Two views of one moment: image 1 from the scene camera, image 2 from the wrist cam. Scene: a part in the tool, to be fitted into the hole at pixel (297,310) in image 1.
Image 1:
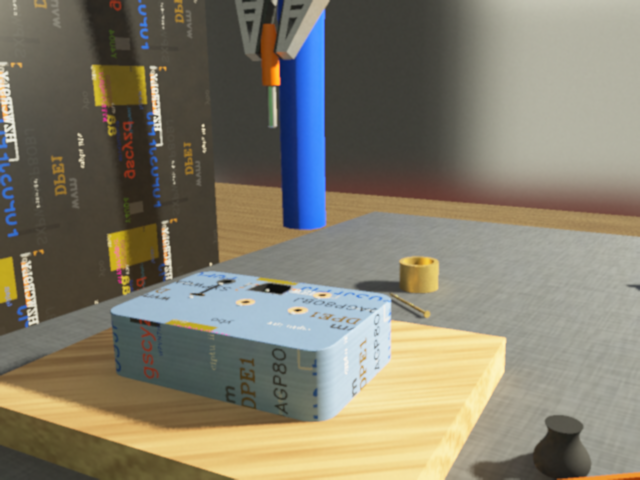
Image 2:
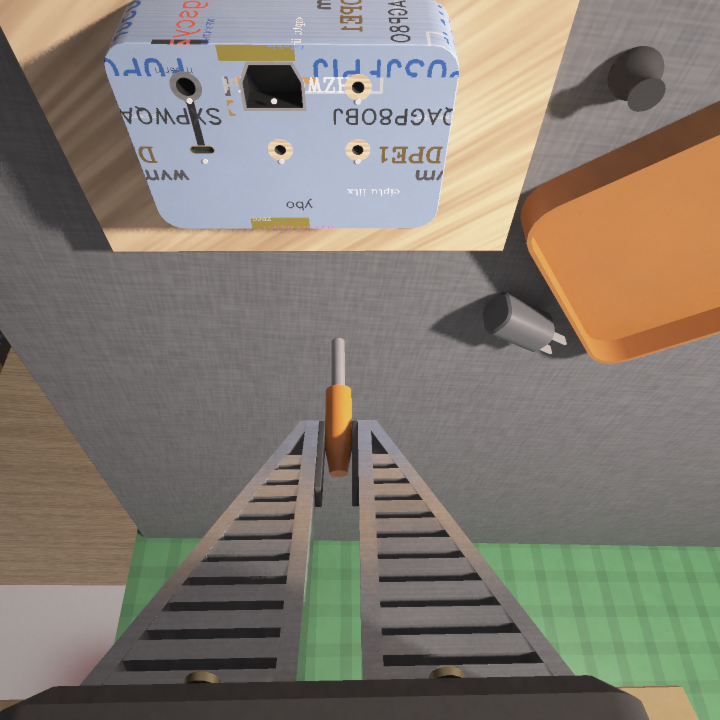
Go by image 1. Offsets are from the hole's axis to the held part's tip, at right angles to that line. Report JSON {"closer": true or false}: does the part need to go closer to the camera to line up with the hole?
{"closer": false}
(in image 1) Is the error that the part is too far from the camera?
No
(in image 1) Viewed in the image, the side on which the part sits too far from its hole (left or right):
Left
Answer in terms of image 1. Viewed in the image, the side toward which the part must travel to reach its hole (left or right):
Right
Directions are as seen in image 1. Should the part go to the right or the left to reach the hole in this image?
The right
